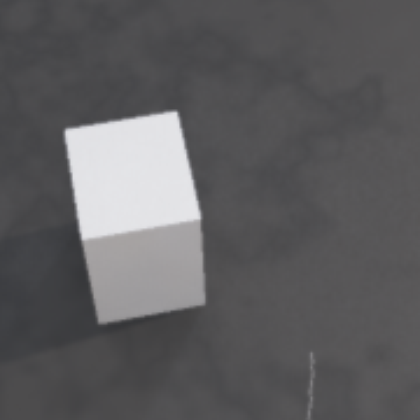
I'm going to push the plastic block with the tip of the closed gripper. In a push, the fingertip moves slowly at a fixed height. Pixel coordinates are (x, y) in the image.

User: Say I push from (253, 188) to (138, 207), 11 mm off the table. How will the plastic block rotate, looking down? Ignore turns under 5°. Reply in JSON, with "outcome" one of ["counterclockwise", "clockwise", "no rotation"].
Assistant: {"outcome": "counterclockwise"}
